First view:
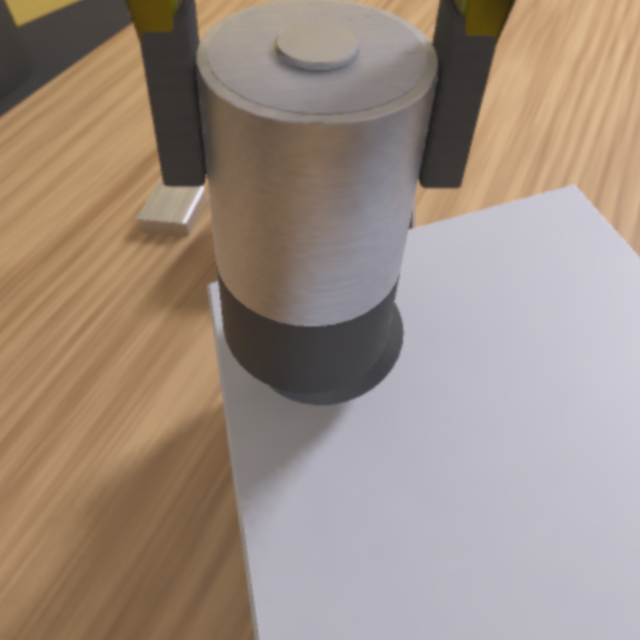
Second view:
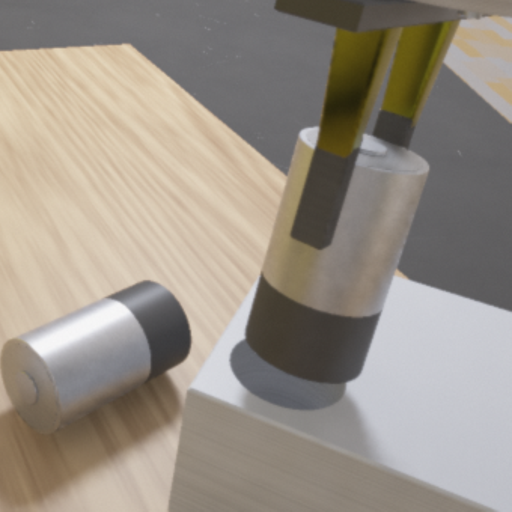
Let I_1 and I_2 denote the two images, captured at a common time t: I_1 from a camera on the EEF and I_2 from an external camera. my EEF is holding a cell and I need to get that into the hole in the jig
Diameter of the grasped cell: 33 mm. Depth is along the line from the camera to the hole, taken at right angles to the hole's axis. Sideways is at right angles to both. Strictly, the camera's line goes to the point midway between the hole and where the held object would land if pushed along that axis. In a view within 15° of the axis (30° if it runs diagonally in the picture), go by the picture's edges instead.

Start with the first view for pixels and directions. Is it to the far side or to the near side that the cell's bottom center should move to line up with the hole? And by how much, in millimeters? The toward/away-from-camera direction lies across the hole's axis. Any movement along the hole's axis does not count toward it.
3 mm to the far side
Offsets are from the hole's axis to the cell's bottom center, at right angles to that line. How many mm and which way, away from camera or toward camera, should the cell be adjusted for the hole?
3 mm away from the camera.
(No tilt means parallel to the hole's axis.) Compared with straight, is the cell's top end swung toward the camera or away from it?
The top end is swung toward the camera.
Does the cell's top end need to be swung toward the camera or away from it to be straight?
The top end needs to be swung away from the camera.
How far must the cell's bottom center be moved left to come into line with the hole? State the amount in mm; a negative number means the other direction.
-3
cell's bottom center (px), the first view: [305, 316]
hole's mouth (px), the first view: [324, 330]
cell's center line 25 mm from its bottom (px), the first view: [309, 230]
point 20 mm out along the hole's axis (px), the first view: [312, 270]
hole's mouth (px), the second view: [287, 369]
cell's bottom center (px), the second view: [302, 349]
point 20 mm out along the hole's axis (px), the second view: [299, 313]
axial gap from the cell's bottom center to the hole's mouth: 11 mm
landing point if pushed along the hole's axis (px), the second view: [295, 380]
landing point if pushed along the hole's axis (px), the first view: [313, 347]
